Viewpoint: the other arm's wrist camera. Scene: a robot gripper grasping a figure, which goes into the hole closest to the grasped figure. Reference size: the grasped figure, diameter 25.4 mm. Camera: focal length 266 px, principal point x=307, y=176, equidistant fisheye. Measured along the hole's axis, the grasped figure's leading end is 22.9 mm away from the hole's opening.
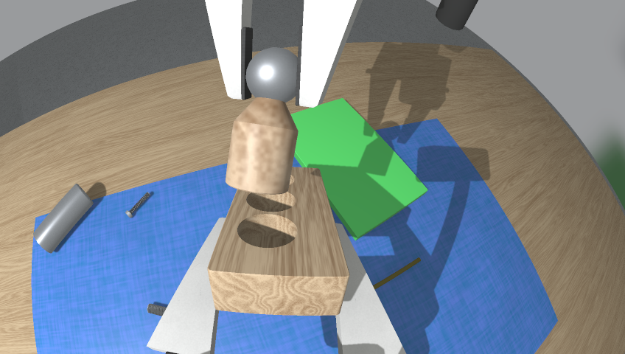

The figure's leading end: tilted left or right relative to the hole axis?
left
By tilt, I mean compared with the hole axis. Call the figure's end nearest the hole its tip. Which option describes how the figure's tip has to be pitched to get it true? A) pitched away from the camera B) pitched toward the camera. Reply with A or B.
A
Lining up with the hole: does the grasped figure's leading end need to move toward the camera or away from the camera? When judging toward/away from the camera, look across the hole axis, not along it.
away
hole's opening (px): x=267, y=229
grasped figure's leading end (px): x=256, y=186
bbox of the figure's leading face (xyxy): [226, 178, 286, 194]
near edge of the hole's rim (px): x=268, y=247
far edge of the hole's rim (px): x=267, y=214
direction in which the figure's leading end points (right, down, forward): [-0.17, 0.97, 0.15]
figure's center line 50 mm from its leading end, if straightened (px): x=262, y=55
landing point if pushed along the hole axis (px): x=256, y=233
